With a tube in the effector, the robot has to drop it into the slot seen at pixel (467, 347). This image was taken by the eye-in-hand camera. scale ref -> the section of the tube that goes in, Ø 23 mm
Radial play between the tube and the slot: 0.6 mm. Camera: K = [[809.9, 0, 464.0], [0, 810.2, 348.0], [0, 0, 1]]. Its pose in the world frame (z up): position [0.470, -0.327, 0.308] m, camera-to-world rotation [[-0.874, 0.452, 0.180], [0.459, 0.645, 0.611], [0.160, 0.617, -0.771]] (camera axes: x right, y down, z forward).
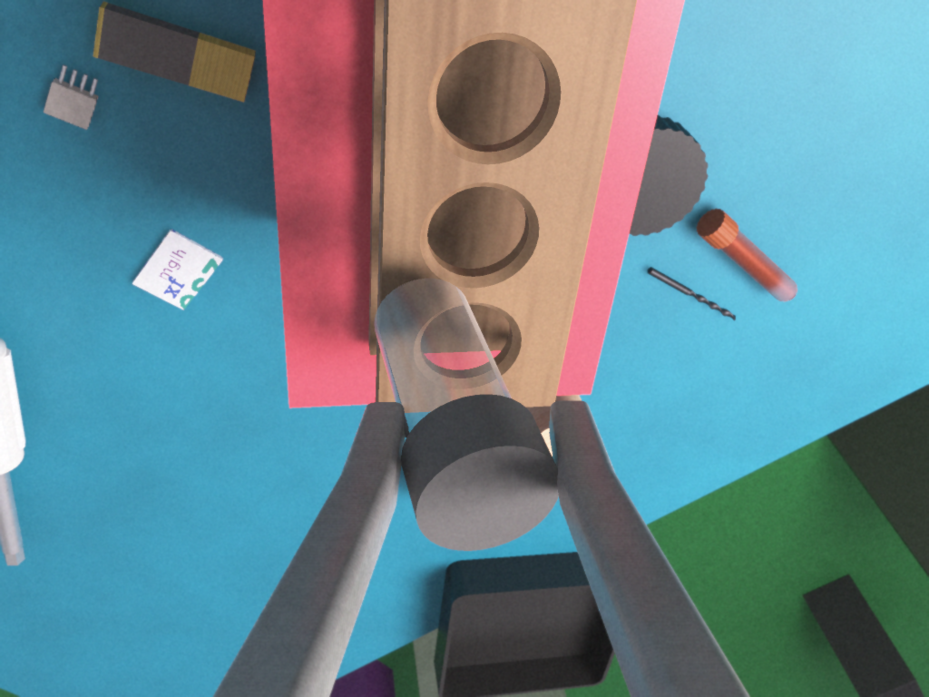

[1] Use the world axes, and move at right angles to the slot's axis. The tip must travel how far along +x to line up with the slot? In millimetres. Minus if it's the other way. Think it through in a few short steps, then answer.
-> Move right ≈ 9.4 mm, along [-0.95, 0.31, 0.00]
Move to the far side ≈ 17.6 mm, along [0.31, 0.95, 0.00]
x: 9.4 × -0.95 + 17.6 × 0.31 = -3.5 mm
Final answer: -3.5
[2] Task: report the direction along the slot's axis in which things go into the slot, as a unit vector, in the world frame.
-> [0.00, 0.00, -1.00]
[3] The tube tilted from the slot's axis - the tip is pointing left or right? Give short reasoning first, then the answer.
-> Tip at x=421, y=317
50 mm back along its center line: x=477, y=467
If it were straight, that would be at x=452, y=471
The difference has a component of 24.7 px right
At about 5.26 px/mm, that's 24.7 / 5.26 = 4.7 mm
Its tail end leans asin(4.7 / 50) = 5° that way, so its tip points left
Final answer: Left
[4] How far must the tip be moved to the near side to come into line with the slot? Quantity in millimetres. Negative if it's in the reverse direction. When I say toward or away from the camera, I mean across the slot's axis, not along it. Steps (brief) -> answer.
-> Tip at x=421, y=317, slot at x=467, y=347
Gap along the axis ≈ 6.2 mm
Pushed straight in, it lands at x=418, y=302
Its miss has a component of 55.7 px to the near side
Scale that way ≈ 3.17 px/mm
Offset = 55.7 / 3.17 = 17.6 mm
Final answer: -17.6
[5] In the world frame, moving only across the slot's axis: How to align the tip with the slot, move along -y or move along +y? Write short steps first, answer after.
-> Move right ≈ 9.4 mm, along [-0.95, 0.31, 0.00]
Move to the far side ≈ 17.6 mm, along [0.31, 0.95, 0.00]
y: 9.4 × 0.31 + 17.6 × 0.95 = 19.6 mm
Final answer: +y
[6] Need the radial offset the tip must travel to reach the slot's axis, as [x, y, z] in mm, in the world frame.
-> [-3.5, 19.6, 0.0]
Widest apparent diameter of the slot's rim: 94 px
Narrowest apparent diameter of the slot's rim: 72 px
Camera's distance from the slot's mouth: 20.8 cm
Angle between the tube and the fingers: 19°
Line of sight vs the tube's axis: 38°
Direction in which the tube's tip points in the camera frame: [-0.25, -0.60, 0.76]
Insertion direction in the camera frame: [-0.16, -0.62, 0.77]
